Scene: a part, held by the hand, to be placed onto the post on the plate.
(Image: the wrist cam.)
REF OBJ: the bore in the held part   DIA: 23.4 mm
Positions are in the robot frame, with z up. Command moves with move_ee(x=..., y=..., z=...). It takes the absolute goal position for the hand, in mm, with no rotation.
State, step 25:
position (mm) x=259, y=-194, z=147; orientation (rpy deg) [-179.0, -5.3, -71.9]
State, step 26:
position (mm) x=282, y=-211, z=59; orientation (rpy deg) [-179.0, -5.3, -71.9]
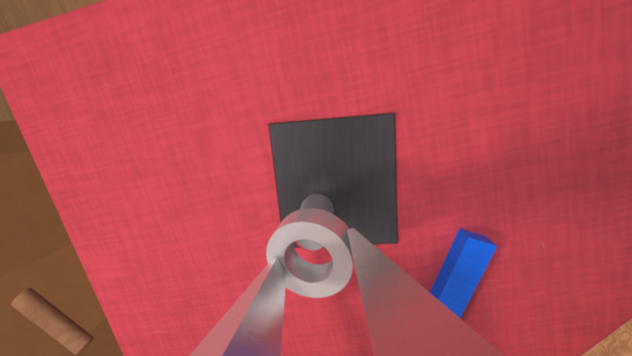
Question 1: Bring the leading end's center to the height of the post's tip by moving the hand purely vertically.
move_ee(x=282, y=-211, z=53)
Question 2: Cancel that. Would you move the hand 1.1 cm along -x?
move_ee(x=271, y=-211, z=59)
